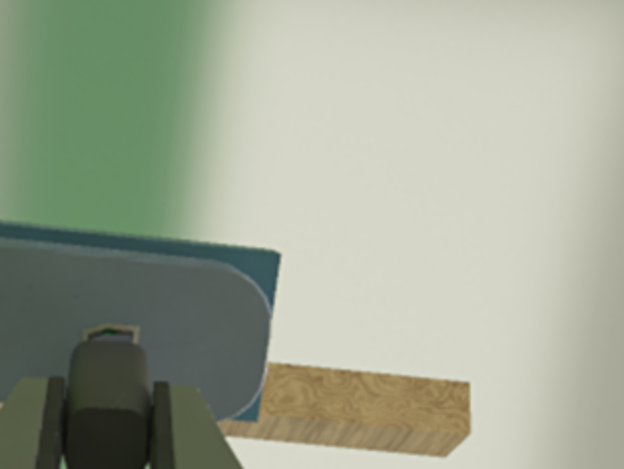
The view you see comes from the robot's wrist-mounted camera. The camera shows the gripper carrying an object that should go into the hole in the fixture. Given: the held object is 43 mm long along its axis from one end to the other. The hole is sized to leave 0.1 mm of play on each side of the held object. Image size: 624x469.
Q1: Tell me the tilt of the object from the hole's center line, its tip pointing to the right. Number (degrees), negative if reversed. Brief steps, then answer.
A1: Tip at [108, 358]
30 mm back along its center line: [107, 416]
If it were straight, that would be at [110, 395]
The difference has a component of 2.9 px to the left
At about 7.32 px/mm, that's 2.9 / 7.32 = 0.4 mm
Its back end leans asin(0.4 / 30) = 1° that way, so its tip points to the right
Answer: +1
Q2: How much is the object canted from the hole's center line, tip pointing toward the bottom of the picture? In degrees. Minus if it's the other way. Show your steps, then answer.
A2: Tip at [108, 358]
30 mm back along its center line: [107, 416]
If it were straight, that would be at [110, 395]
The difference has a component of 20.9 px toward the bottom of the picture
At about 7.21 px/mm, that's 20.9 / 7.21 = 2.9 mm
Its back end leans asin(2.9 / 30) = 6° that way, so its tip points toward the top of the picture
Answer: -6
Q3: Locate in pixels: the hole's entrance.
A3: [108, 353]
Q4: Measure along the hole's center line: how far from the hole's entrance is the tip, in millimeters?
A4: Unclear when looking along the axis: probably 0 to 14 mm. A look from the side would settle it.
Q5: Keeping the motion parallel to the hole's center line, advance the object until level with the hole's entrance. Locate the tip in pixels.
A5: [108, 353]
